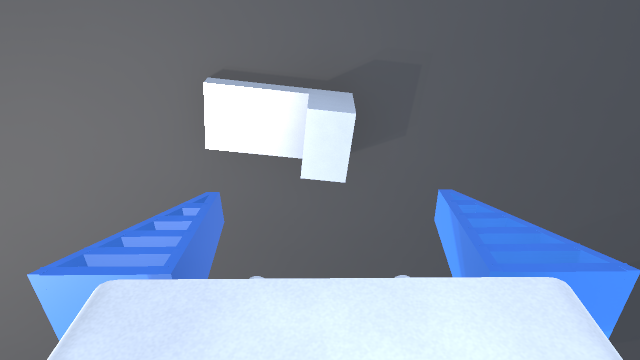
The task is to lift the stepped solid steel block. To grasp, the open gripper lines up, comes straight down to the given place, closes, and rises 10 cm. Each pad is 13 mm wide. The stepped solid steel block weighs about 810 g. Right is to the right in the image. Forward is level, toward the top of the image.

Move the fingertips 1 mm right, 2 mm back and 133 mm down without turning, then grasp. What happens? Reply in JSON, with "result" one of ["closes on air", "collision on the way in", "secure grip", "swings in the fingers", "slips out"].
{"result": "secure grip"}

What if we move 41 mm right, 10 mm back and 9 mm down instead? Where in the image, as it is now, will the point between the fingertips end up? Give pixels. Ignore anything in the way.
(431, 215)

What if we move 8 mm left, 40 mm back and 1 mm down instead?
(309, 284)
